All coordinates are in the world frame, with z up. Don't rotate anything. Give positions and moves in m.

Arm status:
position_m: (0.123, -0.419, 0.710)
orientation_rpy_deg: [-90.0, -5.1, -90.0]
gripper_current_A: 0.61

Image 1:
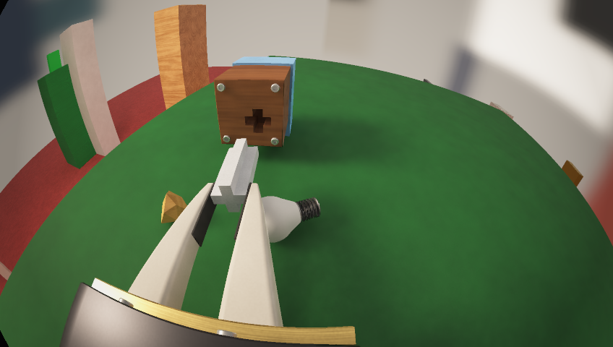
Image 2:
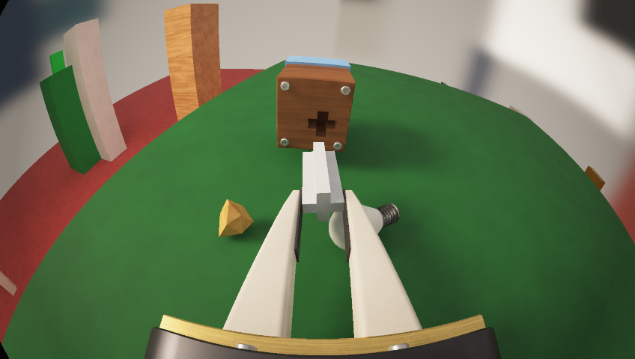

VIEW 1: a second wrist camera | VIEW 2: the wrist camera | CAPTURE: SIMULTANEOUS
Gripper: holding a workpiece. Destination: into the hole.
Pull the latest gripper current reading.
0.61 A
